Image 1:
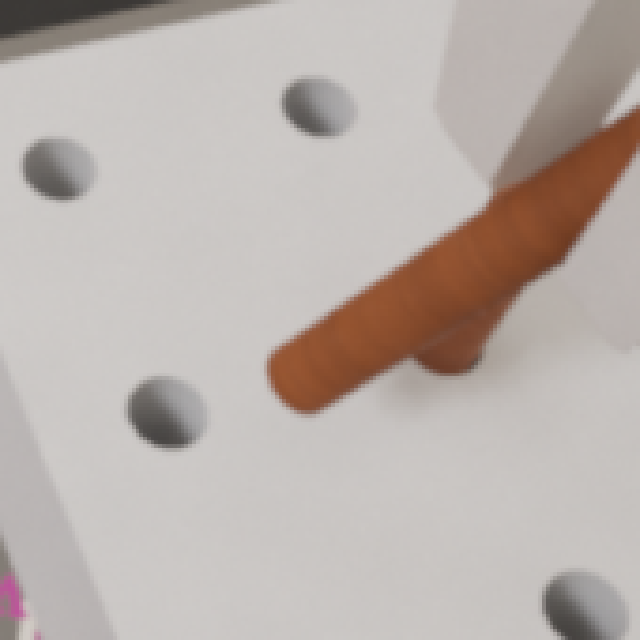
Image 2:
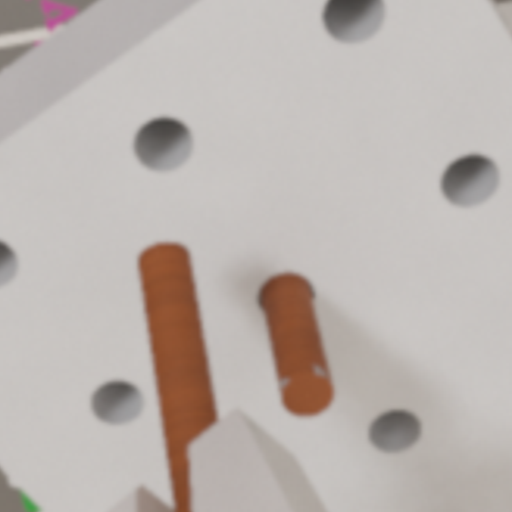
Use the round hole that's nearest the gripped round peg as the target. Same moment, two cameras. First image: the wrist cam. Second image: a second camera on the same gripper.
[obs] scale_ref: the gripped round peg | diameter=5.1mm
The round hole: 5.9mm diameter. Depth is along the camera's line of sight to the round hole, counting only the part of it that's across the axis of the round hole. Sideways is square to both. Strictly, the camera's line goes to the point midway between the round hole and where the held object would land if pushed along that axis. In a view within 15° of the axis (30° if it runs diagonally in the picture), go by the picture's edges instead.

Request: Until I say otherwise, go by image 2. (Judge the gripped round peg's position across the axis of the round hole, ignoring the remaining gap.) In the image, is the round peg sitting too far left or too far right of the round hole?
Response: Left

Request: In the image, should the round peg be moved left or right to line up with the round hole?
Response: Right

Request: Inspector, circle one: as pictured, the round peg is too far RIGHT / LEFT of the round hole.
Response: Left

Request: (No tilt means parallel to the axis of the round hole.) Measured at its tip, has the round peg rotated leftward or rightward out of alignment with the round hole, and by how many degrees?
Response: Leftward, 2°

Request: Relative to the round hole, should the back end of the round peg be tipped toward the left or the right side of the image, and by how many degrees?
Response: Toward the left side, 2 degrees

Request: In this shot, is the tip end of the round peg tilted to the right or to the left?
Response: It's tilted to the left.

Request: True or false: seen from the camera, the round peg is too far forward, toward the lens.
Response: False

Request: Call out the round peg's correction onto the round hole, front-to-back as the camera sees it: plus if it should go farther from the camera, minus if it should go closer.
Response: -6.7 mm

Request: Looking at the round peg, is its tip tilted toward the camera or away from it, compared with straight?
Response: toward

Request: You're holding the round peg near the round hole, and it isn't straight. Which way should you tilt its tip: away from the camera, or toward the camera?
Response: away
